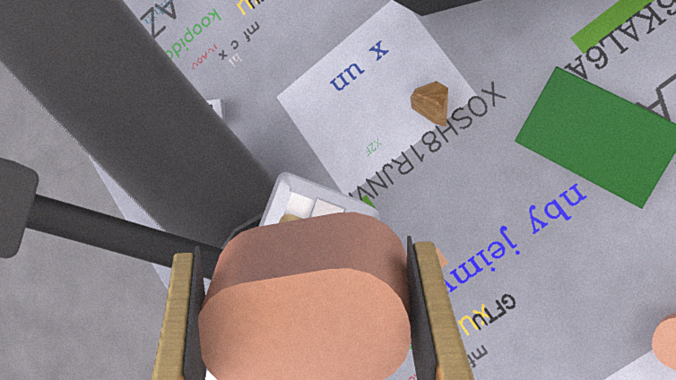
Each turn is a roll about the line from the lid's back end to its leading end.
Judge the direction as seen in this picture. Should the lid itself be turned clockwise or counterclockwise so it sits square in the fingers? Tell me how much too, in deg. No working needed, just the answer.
11° clockwise

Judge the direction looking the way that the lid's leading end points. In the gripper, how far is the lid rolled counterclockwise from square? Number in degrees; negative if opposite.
11

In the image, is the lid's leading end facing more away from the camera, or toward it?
Away

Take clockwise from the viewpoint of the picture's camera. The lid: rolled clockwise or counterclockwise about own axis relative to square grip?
Counterclockwise

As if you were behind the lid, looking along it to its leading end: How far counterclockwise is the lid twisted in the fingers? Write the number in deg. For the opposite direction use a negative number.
11
